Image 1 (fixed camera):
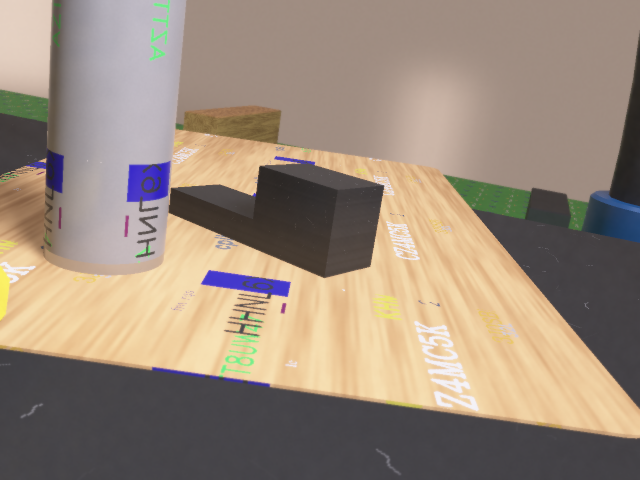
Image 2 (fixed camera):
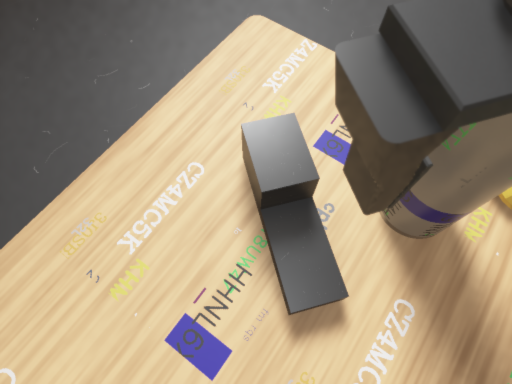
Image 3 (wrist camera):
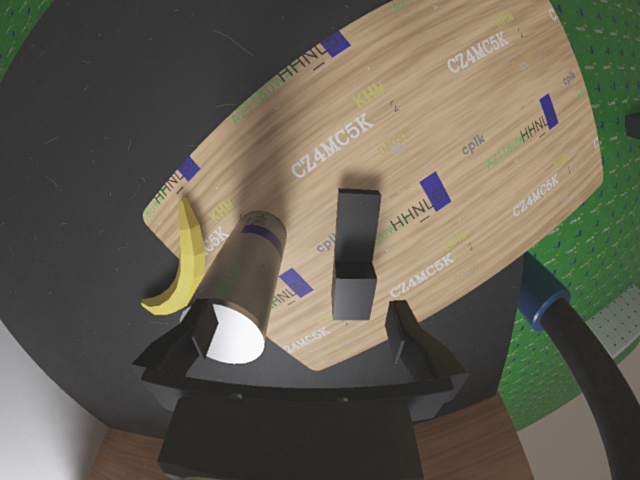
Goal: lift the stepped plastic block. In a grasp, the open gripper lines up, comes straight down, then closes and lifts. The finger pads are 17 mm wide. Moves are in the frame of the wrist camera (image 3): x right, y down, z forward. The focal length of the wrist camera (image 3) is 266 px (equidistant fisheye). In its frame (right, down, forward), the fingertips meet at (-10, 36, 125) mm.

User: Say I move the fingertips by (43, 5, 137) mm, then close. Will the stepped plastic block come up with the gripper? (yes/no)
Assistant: yes

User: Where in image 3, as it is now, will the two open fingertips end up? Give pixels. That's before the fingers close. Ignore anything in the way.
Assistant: (309, 282) and (394, 280)

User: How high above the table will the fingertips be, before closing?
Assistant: 21 mm

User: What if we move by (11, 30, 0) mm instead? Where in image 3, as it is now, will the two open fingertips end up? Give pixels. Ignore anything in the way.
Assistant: (239, 366) and (403, 365)

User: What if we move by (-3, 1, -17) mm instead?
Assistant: (196, 323) and (390, 326)

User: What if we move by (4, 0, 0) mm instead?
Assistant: (223, 312) and (395, 312)

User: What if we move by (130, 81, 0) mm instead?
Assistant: (443, 427) and (539, 397)
